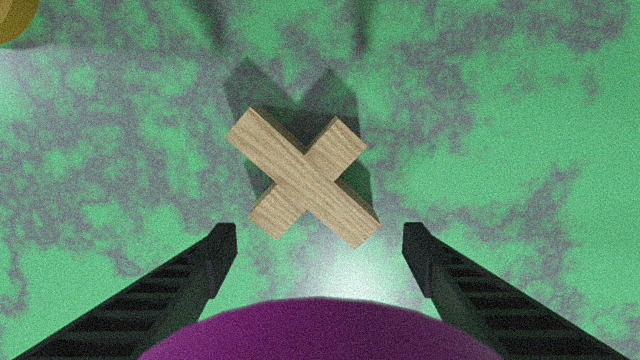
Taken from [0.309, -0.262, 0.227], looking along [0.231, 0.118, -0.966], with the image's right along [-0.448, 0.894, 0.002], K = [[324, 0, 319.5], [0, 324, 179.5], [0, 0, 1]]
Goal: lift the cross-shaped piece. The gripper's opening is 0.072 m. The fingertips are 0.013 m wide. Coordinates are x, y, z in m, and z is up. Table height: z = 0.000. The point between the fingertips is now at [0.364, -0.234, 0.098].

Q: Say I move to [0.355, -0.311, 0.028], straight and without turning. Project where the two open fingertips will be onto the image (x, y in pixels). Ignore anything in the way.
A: [153, 125] and [271, 124]

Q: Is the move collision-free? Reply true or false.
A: false
